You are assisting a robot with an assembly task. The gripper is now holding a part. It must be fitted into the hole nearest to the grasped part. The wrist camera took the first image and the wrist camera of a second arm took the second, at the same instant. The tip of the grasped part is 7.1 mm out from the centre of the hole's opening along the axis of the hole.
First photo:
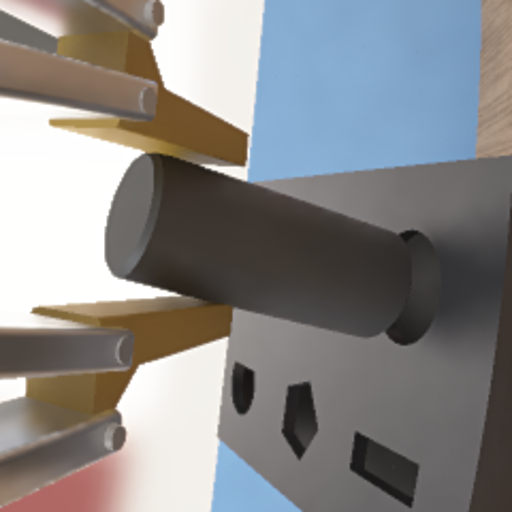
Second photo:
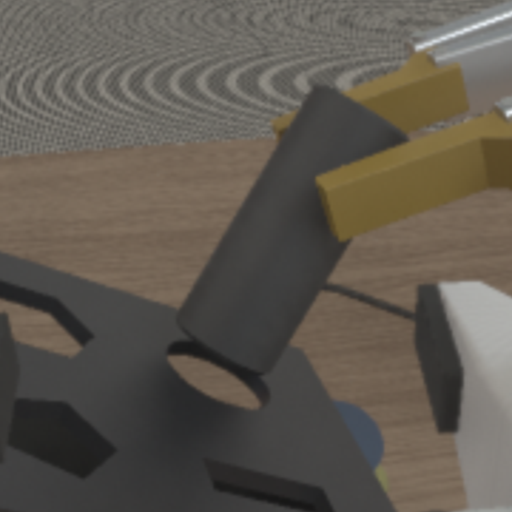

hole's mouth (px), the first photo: [406, 287]
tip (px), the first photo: [377, 284]
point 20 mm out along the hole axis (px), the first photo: [339, 282]
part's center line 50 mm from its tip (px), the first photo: [208, 235]
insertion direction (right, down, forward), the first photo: [0.95, 0.11, 0.30]
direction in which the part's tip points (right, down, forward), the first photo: [0.87, 0.27, 0.42]
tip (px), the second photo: [220, 347]
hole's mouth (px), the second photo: [219, 373]
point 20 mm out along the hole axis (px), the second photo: [254, 309]
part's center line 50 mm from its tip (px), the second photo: [323, 178]
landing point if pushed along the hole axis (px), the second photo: [208, 370]
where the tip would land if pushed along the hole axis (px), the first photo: [399, 286]

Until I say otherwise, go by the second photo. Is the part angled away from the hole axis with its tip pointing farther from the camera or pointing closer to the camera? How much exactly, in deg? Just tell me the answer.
closer, 12°

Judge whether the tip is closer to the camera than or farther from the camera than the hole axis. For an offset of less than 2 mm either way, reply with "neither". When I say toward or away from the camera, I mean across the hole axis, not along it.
neither

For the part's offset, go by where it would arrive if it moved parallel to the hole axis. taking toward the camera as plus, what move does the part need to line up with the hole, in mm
-1.4 mm

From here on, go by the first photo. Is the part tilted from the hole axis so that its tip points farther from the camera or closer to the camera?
farther
